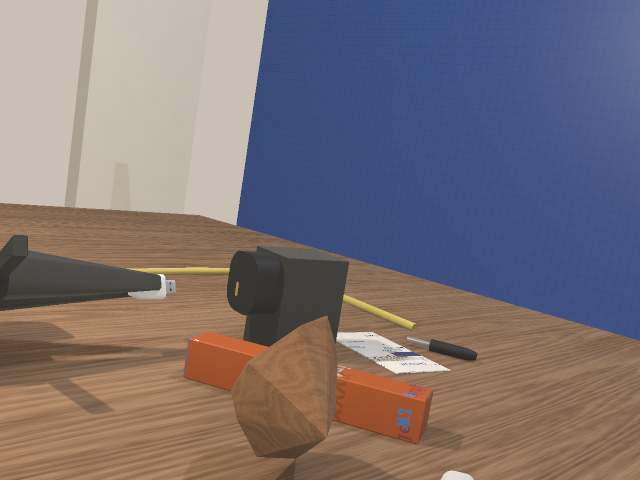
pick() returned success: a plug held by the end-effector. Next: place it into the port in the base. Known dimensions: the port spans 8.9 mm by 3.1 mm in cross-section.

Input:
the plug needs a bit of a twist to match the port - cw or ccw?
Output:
cw
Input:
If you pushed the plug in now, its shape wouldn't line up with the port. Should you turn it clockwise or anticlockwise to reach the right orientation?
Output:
Turn it clockwise.
